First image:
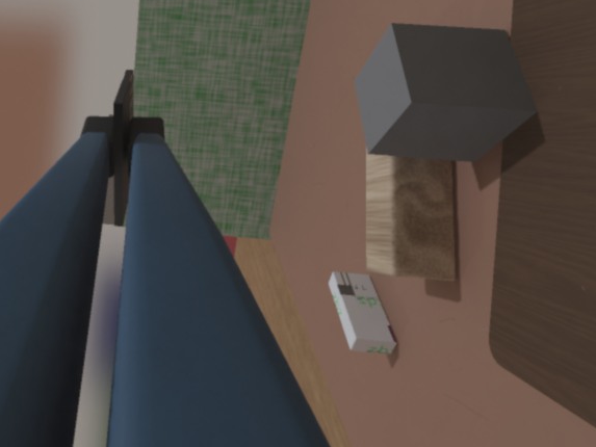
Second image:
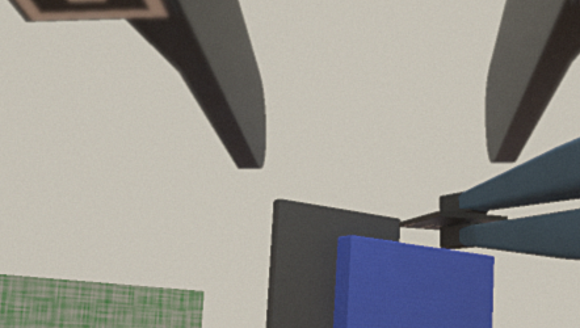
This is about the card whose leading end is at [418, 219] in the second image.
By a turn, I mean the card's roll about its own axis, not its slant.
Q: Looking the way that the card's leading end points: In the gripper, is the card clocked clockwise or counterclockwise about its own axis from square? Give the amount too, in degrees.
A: Clockwise, 4.1°

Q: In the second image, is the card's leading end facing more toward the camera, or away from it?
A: Toward

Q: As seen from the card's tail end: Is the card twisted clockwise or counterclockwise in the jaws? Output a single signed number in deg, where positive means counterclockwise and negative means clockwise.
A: -4.1

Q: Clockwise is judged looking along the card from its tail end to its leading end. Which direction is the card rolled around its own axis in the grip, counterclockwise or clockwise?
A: Clockwise

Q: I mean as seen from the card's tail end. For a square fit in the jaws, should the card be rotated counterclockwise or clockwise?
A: Counterclockwise

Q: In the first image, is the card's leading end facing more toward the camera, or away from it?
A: Away
